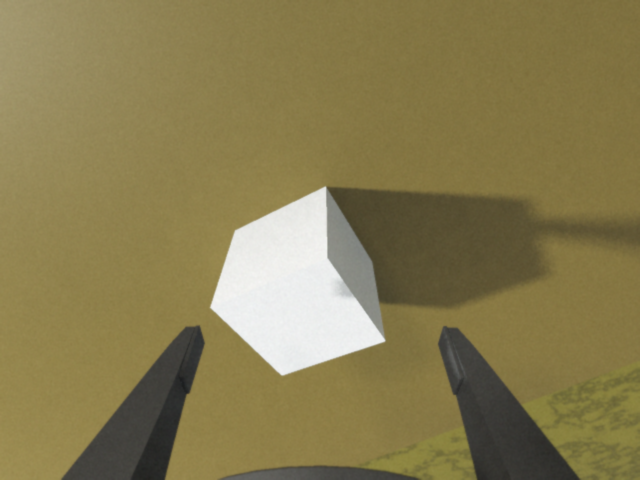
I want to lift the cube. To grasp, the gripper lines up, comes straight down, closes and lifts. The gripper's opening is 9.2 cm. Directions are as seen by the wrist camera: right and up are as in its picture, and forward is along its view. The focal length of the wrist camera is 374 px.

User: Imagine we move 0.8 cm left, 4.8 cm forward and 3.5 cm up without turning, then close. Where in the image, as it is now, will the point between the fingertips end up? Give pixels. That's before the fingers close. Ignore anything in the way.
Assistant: (304, 242)

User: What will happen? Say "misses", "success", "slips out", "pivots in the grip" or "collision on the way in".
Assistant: slips out

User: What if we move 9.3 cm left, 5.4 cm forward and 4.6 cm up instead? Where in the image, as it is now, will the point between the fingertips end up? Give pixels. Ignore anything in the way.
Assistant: (146, 222)

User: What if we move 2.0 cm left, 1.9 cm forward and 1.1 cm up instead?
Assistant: (276, 299)

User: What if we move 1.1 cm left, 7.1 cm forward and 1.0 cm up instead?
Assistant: (300, 285)

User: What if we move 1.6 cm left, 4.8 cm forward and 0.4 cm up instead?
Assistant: (290, 303)

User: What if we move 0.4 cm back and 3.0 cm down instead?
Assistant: (321, 418)

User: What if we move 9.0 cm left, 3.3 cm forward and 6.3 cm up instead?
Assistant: (132, 183)

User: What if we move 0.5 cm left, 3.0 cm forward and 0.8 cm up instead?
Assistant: (311, 301)

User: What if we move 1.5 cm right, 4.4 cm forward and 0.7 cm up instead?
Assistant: (350, 298)
